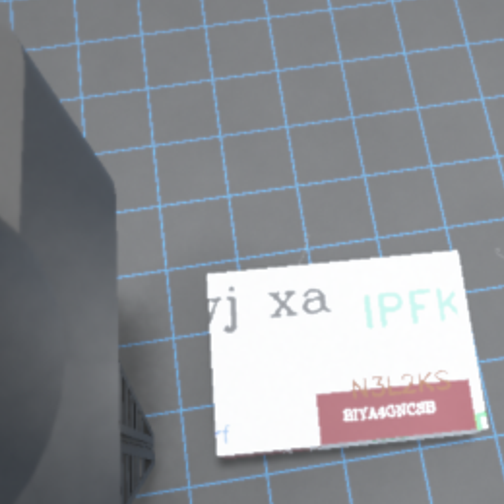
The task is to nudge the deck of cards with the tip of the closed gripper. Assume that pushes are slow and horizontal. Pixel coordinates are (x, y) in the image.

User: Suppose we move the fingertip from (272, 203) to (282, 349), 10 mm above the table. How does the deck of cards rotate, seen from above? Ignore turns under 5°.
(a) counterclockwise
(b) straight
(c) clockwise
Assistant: a
